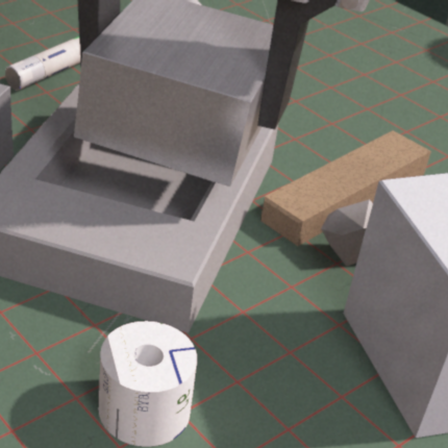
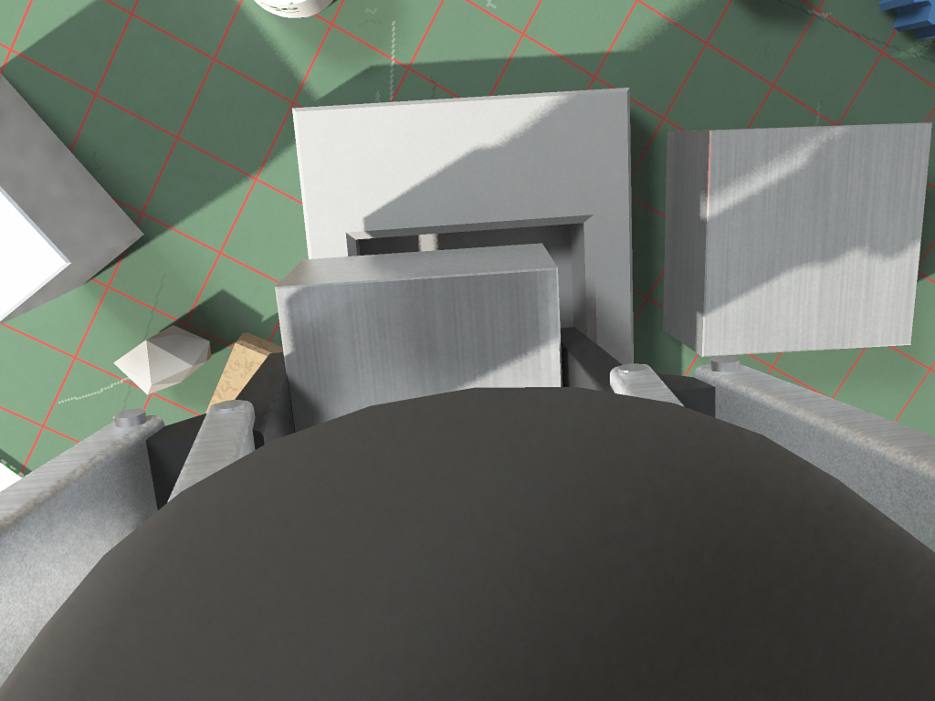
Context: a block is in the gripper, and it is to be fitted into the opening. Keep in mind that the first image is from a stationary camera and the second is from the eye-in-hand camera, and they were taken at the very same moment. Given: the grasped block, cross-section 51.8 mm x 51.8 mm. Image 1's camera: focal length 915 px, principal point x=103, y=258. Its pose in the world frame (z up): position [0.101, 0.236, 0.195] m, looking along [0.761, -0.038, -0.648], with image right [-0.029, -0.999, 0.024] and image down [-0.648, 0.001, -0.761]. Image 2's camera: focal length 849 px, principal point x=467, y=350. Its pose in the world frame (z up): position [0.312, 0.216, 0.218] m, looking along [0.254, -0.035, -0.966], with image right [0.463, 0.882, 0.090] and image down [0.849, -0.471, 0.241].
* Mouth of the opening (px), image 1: x=139, y=152
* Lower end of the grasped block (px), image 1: x=176, y=123
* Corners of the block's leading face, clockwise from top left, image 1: x=131, y=68, x=271, y=109, x=230, y=187, x=73, y=137
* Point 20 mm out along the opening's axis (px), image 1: x=143, y=101
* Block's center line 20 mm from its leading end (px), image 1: x=186, y=69
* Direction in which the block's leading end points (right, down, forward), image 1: [-0.11, 0.75, 0.65]
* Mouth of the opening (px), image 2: x=478, y=344
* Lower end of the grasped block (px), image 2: x=431, y=365
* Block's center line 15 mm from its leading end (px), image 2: x=429, y=386
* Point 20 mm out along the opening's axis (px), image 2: x=487, y=365
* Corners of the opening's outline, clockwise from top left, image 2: x=355, y=240, x=585, y=223, x=591, y=439, x=376, y=459
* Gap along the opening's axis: 14.6 mm
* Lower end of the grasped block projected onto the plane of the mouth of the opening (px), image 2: x=428, y=349
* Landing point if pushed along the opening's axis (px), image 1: x=173, y=160
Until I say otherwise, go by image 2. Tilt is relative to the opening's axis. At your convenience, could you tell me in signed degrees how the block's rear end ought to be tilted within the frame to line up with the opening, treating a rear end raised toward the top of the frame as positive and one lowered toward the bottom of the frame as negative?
+2°
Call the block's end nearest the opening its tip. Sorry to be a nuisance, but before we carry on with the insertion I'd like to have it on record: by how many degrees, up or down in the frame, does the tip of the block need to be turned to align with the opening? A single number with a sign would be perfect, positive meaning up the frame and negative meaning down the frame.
-2°
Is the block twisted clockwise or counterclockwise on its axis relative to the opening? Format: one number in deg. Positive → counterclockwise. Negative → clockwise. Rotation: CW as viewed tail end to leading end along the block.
0
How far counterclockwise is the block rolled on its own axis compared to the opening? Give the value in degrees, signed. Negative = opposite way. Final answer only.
0
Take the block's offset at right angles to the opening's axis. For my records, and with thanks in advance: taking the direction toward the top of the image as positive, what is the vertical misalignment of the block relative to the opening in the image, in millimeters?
-1.1 mm
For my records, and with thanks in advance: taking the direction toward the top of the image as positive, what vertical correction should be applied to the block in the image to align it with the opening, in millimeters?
+1.1 mm
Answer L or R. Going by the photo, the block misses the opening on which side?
L
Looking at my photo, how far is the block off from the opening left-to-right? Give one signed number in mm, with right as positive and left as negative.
-12.0 mm
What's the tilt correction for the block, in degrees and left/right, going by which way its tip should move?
4° left
